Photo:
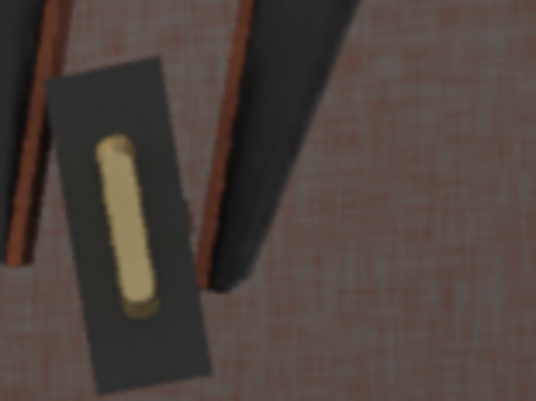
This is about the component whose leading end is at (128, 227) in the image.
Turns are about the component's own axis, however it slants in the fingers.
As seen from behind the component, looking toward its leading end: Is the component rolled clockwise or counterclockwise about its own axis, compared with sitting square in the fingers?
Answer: Clockwise

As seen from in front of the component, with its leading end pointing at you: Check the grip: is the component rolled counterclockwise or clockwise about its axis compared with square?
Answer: Counterclockwise

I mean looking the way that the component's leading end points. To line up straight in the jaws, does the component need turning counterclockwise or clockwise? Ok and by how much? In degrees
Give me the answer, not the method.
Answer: 19° counterclockwise

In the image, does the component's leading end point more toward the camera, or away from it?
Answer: Toward

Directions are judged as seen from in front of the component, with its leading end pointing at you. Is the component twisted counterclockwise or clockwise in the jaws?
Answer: Counterclockwise
